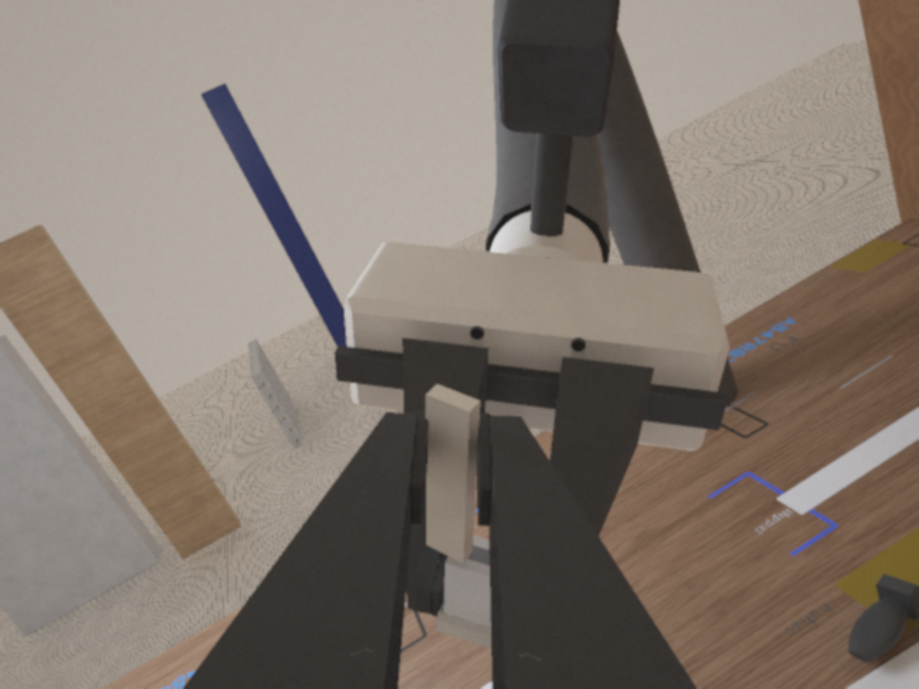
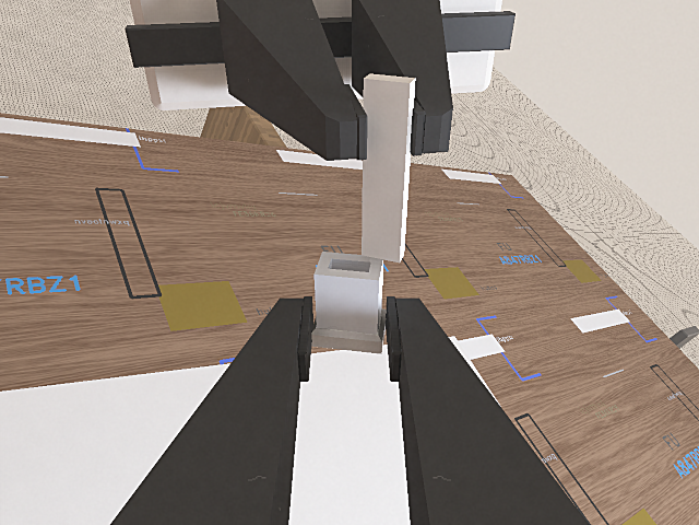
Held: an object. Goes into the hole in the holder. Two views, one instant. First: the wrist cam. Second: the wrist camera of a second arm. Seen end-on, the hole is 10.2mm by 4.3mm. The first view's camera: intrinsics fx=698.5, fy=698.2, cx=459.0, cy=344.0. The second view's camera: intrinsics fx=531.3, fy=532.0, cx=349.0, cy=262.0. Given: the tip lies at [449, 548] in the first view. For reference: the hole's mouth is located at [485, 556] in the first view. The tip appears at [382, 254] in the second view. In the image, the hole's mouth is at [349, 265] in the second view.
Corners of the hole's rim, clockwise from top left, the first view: [467, 543], [509, 555], [504, 570], [461, 557]
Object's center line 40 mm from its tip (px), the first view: [452, 409]
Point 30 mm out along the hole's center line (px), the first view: [492, 456]
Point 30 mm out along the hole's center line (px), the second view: [349, 152]
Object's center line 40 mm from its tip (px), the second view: [388, 92]
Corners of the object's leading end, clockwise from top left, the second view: [366, 247], [404, 254], [399, 262], [361, 255]
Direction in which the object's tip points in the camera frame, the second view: [0.00, 0.83, 0.56]
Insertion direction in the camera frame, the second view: [0.00, 0.82, 0.57]
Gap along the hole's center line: 2.3 mm
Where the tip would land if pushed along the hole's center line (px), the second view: [382, 262]
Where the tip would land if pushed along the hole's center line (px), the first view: [449, 554]
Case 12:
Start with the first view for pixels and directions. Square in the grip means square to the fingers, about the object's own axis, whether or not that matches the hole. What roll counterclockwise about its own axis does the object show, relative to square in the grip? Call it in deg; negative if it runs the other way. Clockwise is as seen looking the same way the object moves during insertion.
-31
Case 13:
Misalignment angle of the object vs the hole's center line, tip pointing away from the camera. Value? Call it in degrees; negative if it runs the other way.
+1
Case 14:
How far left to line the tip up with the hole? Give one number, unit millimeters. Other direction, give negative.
-8.4
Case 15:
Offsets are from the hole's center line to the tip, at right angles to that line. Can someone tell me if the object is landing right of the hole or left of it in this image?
It's landing left of it.
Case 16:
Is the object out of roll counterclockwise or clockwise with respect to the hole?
Clockwise
